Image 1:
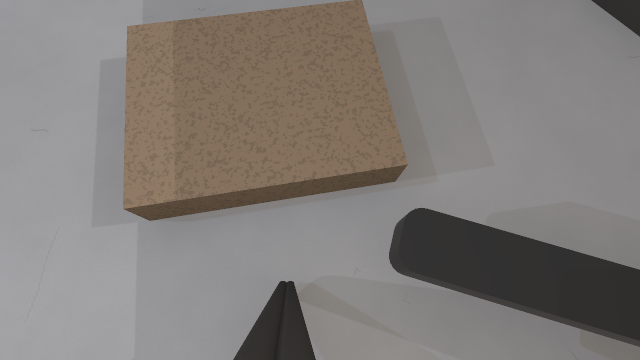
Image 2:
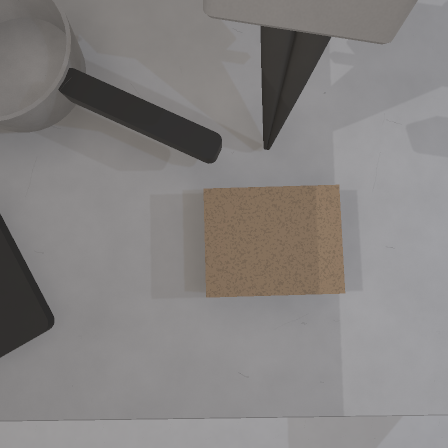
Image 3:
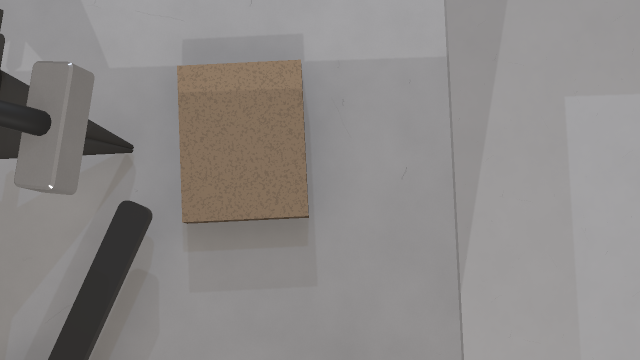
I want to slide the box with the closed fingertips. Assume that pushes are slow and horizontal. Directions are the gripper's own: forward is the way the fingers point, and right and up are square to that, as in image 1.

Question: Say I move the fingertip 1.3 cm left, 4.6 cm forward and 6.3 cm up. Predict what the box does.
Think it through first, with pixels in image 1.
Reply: The push goes from [287, 289] to [266, 116].
In image 1, it goes mostly up.
The center of mass is at [261, 104]. Projected to the push's height, it's at [263, 111].
The push's line passes through the center of mass.
Pushing up, through the center of mass, slides it with almost no turn.
Answer: It slides along with almost no turn.
